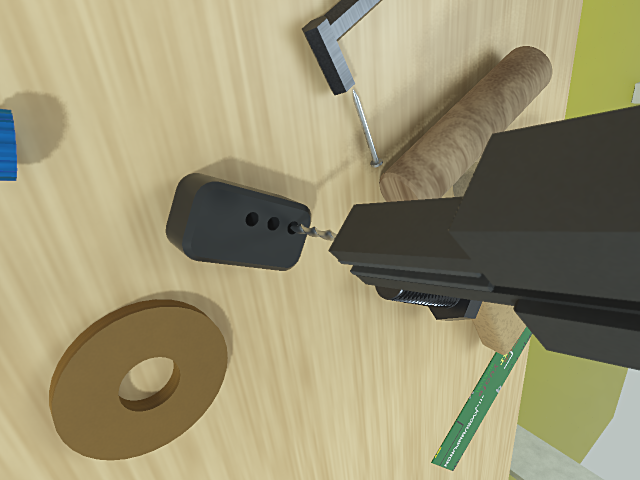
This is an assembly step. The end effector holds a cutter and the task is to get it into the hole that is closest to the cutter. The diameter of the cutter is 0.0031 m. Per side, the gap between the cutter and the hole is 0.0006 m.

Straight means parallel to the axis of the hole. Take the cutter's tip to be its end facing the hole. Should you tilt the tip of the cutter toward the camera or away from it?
toward
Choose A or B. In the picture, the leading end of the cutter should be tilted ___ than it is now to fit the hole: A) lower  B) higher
B
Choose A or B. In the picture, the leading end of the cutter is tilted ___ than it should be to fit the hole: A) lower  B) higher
A
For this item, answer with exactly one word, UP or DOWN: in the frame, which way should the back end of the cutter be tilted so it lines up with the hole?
DOWN
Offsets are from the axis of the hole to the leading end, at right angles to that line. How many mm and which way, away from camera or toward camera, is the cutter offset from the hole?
1.0 mm toward the camera.
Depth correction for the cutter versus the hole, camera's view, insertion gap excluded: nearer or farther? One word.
farther
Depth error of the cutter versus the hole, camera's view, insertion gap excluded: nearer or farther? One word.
nearer
